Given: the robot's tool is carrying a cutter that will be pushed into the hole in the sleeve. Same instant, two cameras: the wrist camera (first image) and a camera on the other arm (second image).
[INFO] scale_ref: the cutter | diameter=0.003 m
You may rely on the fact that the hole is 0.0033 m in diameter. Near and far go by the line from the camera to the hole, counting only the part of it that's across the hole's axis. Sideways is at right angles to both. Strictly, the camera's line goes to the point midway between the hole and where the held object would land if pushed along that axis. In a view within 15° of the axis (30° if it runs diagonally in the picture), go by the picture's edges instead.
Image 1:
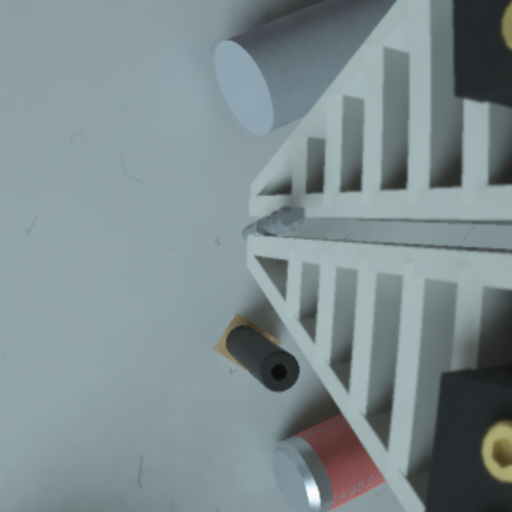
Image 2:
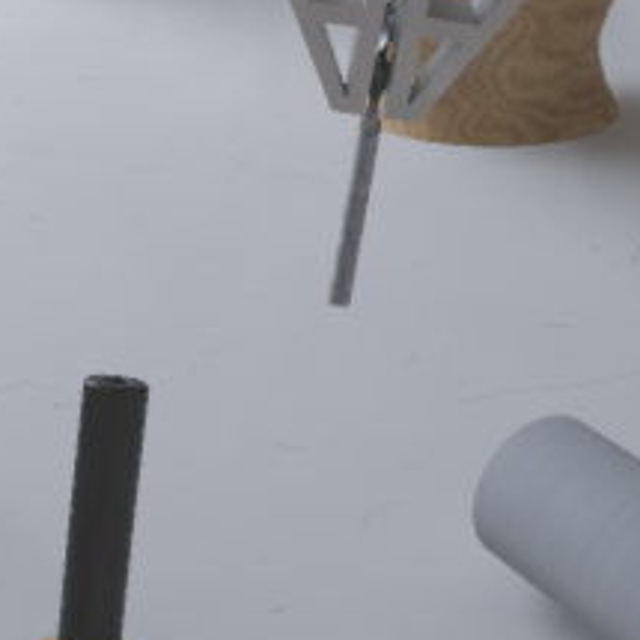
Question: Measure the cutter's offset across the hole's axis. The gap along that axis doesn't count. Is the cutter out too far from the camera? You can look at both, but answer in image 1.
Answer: No
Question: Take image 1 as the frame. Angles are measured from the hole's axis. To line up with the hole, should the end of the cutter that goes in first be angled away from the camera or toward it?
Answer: toward
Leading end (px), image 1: [250, 234]
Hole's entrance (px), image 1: [280, 372]
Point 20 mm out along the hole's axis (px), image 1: [309, 395]
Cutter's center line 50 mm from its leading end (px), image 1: [290, 217]
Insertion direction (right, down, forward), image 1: [-0.12, 0.03, 0.99]
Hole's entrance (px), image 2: [117, 380]
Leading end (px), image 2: [338, 306]
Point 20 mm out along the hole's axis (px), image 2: [135, 224]
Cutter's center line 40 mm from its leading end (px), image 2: [389, 15]
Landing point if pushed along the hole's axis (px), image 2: [326, 392]
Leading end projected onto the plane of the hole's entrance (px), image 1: [237, 232]
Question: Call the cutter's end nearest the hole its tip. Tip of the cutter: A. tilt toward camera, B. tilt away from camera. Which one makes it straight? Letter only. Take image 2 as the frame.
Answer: B
